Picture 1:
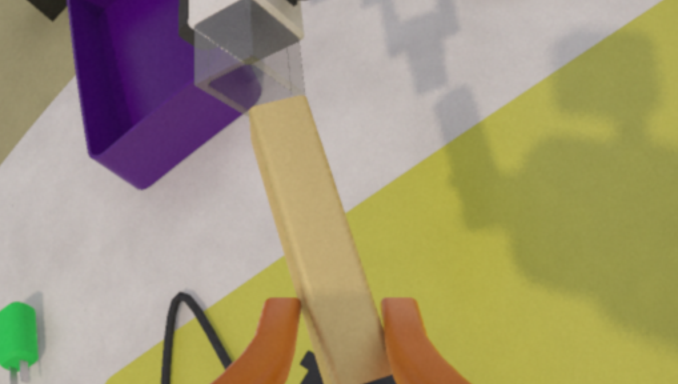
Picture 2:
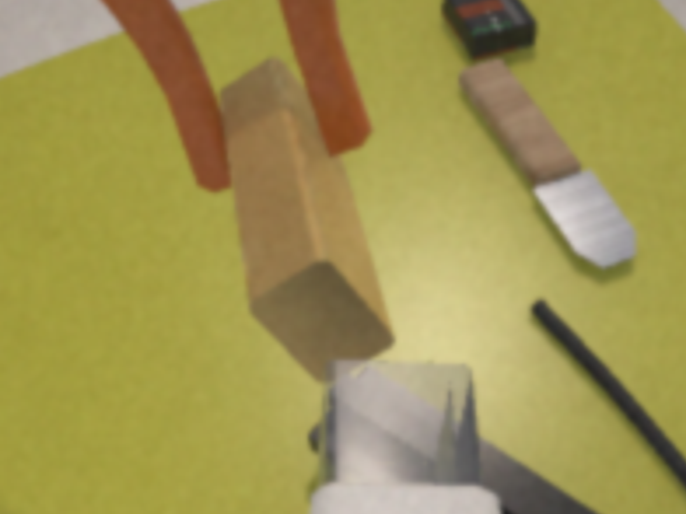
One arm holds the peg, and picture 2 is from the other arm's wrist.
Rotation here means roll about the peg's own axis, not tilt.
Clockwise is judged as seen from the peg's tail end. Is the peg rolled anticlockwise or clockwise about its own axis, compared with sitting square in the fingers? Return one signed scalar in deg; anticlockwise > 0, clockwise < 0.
-6.6
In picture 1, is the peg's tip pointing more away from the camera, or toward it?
Away
